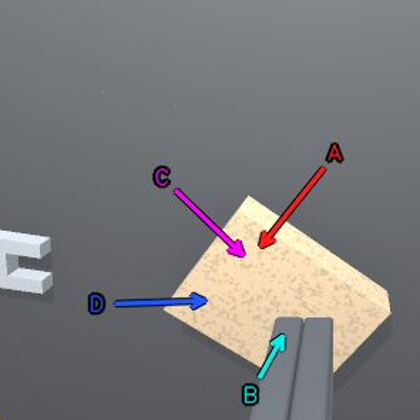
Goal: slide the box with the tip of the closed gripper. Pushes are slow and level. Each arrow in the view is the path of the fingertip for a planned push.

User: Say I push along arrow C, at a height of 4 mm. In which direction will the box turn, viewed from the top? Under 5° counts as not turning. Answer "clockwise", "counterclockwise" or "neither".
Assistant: neither
